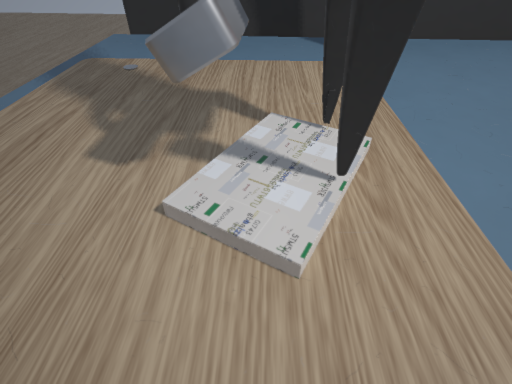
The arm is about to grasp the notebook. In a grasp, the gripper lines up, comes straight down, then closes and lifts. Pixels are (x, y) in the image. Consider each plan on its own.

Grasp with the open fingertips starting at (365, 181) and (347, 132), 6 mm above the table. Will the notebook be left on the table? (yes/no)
yes

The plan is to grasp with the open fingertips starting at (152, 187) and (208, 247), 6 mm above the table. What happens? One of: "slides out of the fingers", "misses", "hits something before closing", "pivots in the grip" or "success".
slides out of the fingers

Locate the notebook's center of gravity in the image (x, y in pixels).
(281, 172)
